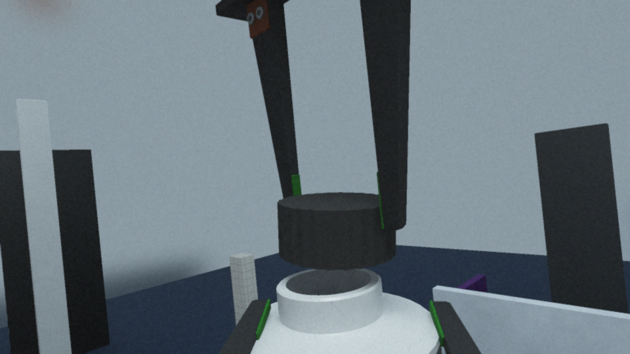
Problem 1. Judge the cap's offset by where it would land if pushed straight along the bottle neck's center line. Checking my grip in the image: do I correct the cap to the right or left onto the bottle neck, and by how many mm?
Left, 5 mm
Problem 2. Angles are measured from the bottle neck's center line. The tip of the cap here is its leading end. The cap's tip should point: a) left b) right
b
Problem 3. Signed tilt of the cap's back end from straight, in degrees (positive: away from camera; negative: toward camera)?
-4°
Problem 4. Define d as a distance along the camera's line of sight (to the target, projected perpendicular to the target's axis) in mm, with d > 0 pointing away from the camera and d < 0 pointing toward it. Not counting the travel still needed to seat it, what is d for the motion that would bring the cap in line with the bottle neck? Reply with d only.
-4
